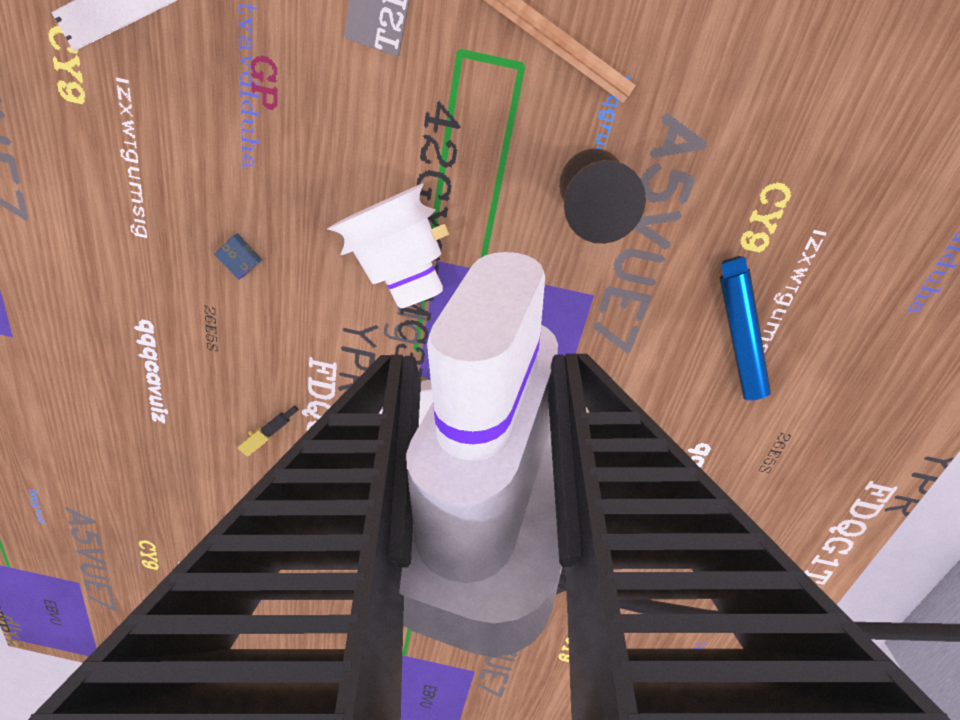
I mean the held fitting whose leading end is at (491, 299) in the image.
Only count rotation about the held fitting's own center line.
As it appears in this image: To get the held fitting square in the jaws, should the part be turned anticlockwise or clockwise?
anticlockwise
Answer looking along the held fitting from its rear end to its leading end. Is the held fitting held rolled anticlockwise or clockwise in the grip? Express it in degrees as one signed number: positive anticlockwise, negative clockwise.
18.5
